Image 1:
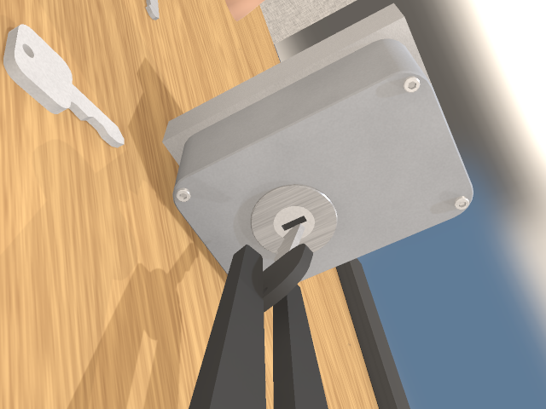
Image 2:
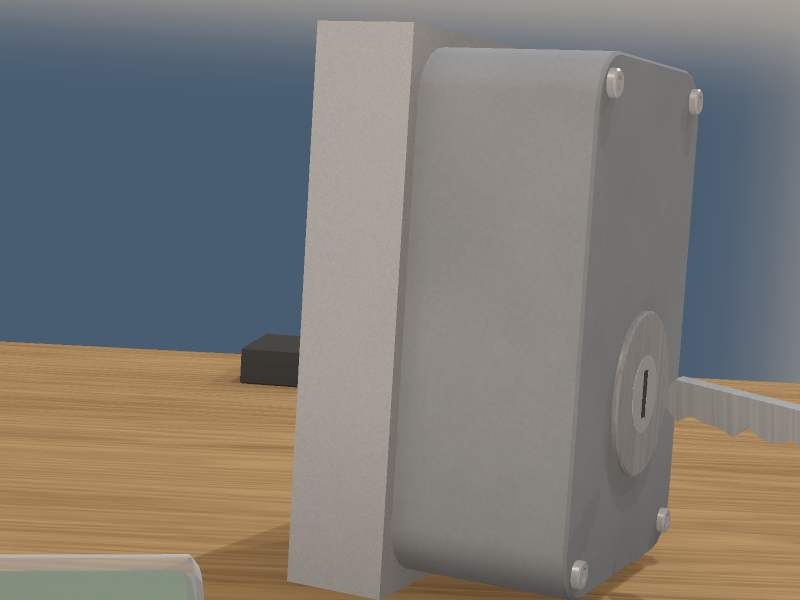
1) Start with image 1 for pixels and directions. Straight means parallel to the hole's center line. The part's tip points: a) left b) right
b

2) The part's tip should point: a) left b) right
a

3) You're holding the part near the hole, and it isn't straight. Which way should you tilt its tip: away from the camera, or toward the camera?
toward

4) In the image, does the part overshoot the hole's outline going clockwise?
No.

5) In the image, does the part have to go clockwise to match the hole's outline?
Yes.

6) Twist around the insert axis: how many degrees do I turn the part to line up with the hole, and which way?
16°, clockwise
